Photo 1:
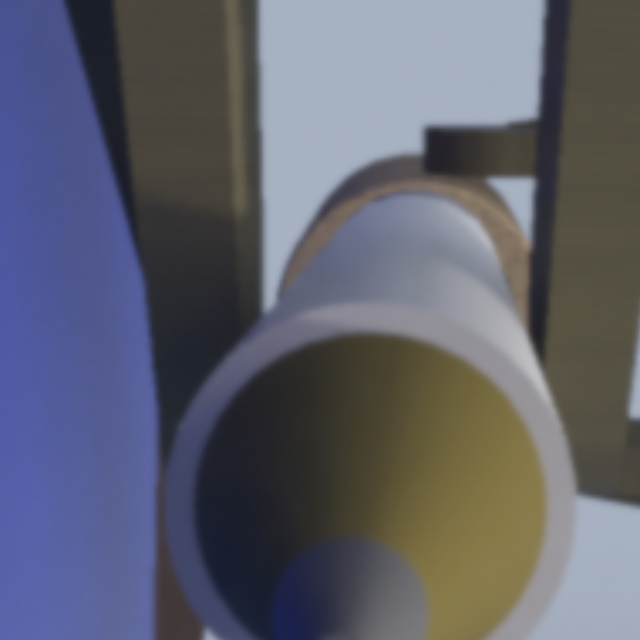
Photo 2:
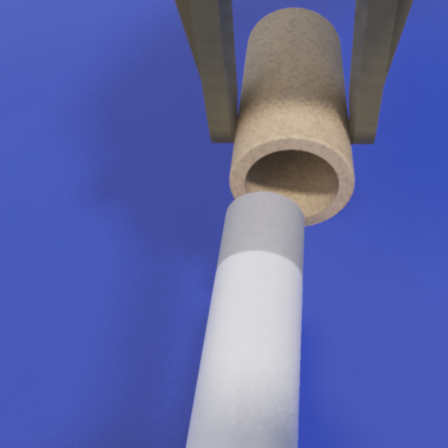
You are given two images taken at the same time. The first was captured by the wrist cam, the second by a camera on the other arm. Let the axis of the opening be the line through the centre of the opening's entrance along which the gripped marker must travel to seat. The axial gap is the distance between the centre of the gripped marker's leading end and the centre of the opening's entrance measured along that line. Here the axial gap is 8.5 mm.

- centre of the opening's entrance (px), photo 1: (412,319)
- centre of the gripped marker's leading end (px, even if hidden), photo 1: (412,274)
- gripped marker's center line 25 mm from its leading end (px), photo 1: (408,296)
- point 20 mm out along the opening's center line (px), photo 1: (410,347)
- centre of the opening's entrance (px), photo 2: (291,185)
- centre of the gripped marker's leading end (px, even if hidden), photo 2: (265,216)
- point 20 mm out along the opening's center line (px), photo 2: (290,264)
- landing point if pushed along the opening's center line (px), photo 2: (267,185)
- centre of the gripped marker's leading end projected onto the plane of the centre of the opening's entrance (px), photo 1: (413,265)
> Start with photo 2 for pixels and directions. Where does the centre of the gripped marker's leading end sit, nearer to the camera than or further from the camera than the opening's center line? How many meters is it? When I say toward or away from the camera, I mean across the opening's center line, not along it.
0.0002 m further
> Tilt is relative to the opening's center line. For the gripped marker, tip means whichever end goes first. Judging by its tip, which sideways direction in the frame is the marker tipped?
Right
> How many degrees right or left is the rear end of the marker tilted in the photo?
2° left.
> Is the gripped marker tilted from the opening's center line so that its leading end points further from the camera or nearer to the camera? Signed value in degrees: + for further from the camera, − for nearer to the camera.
-1
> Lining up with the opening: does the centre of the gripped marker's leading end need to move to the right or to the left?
right
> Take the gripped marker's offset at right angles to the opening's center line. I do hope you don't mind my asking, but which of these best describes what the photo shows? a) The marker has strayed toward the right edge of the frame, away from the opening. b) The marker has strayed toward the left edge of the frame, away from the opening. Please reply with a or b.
b
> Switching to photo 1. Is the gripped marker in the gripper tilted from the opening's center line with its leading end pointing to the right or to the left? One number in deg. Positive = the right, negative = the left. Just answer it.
0
